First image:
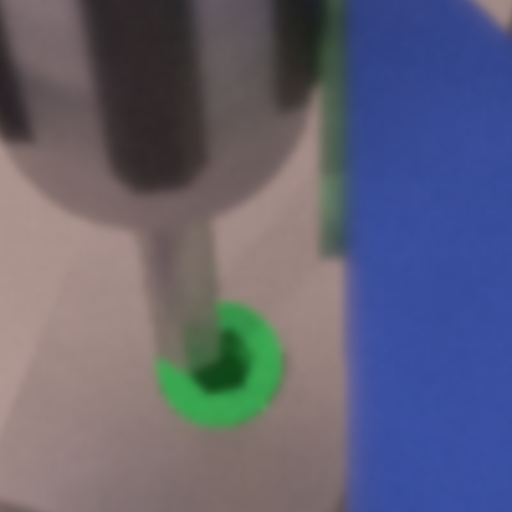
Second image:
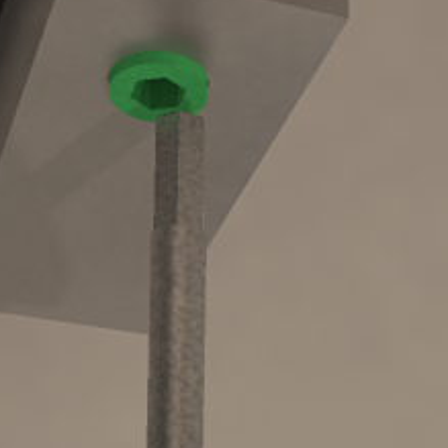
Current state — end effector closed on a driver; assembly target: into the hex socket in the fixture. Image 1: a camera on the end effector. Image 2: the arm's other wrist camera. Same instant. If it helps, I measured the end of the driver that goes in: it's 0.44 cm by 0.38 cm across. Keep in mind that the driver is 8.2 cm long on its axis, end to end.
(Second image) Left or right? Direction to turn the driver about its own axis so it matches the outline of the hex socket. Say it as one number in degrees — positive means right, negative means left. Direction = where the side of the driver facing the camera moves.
19
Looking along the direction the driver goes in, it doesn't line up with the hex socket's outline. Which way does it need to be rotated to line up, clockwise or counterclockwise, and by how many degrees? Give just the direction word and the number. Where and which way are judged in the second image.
clockwise 19
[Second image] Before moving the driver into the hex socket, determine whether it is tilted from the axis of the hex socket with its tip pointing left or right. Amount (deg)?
Right, 1°
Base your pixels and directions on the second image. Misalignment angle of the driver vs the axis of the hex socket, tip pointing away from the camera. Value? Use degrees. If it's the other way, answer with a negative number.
-3
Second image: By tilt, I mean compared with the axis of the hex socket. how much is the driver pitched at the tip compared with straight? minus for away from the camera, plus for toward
+3°
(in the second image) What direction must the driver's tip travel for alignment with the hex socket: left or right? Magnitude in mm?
Left, 2 mm
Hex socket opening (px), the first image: (219, 361)
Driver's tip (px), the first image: (189, 342)
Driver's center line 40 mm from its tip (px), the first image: (153, 89)
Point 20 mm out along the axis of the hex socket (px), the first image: (201, 269)
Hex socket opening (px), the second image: (158, 93)
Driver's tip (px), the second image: (180, 122)
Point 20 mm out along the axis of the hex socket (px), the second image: (156, 320)
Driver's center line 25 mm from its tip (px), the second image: (175, 414)
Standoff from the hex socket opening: 2 mm
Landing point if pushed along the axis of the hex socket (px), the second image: (180, 98)
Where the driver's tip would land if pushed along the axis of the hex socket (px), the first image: (191, 351)
